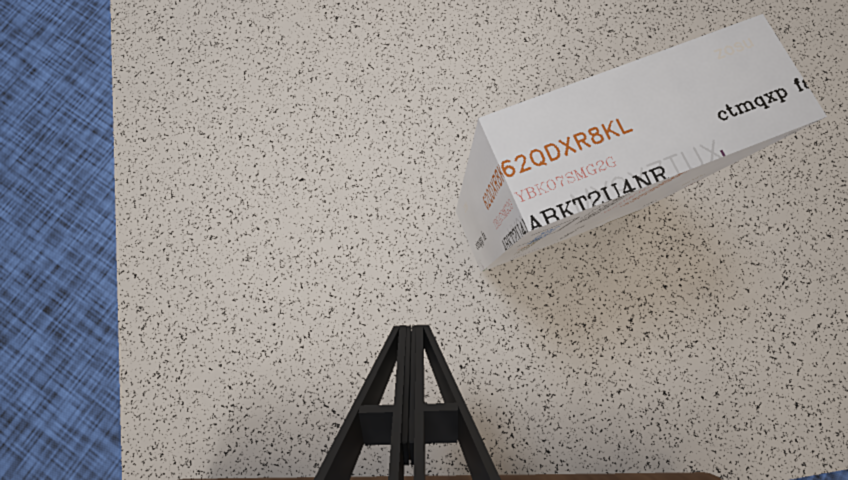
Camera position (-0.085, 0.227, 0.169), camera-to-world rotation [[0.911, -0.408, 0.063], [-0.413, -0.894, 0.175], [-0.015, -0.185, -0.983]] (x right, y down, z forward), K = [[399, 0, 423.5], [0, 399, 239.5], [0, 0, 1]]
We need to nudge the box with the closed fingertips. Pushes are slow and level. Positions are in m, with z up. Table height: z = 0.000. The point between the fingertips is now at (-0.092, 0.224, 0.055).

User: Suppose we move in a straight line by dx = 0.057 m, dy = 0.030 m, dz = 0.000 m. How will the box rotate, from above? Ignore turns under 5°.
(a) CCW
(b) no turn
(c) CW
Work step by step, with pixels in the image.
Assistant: The push goes from (412, 336) to (545, 160).
In the image, it goes mostly up.
The center of mass is at (582, 178). Projected to the push's height, it's at (599, 163).
The push's line passes left of the center of mass.
Pushing up, left of the center of mass, turns it clockwise.
Answer: c
